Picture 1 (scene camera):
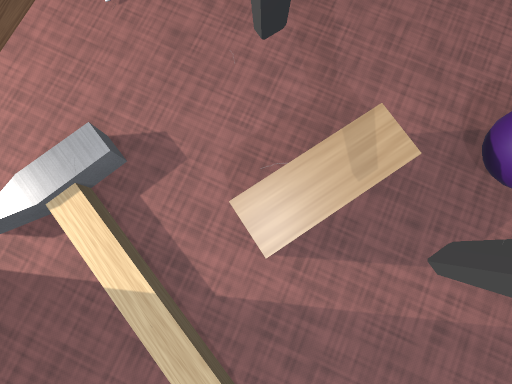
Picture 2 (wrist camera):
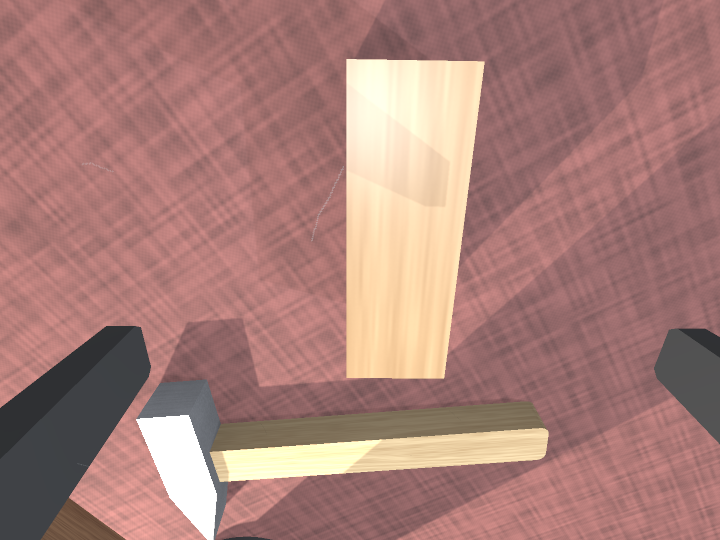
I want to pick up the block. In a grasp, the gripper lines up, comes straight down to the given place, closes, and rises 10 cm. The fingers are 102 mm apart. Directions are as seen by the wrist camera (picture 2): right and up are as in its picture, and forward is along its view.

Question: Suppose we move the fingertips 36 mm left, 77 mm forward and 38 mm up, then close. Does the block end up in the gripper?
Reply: No

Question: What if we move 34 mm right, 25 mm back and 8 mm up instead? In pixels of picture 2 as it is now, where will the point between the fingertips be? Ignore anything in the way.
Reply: [674, 323]

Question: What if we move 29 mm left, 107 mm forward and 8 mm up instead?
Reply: [316, 287]

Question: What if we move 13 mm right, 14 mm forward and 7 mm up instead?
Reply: [455, 305]
